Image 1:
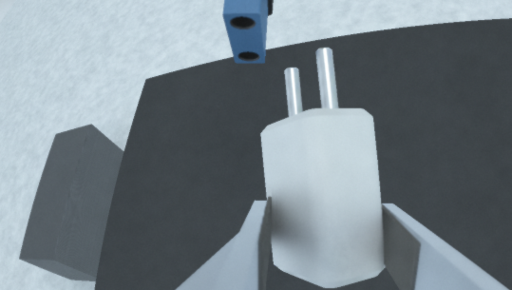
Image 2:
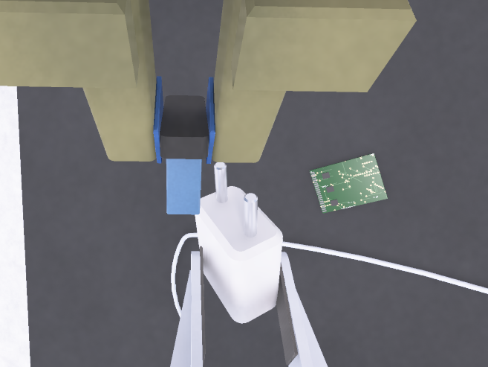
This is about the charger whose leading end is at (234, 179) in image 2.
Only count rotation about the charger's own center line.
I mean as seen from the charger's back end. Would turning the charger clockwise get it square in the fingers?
no
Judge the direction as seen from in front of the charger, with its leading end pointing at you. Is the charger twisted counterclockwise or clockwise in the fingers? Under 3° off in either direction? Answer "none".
counterclockwise
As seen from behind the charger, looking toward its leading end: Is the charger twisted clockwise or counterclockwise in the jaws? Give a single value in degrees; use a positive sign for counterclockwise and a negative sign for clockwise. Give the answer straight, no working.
-26
